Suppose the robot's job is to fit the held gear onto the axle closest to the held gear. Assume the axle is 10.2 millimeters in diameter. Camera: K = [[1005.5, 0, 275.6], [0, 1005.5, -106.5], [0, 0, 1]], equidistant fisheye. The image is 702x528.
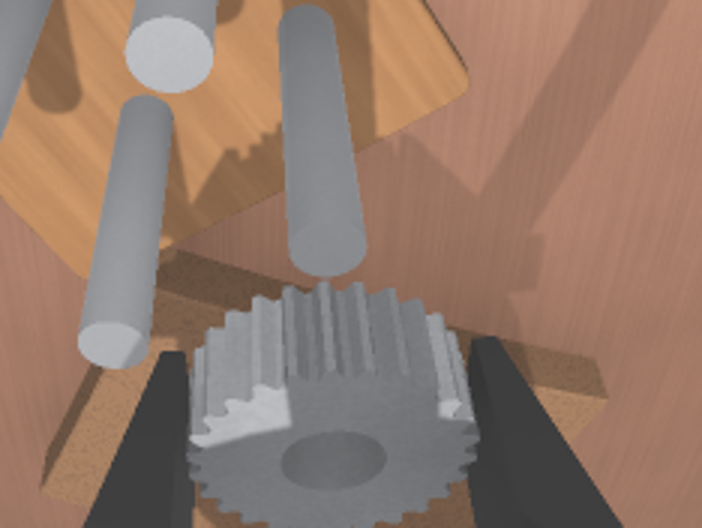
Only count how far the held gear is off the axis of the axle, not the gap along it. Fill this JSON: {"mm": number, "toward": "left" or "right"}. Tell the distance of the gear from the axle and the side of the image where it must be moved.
{"mm": 1.6, "toward": "right"}
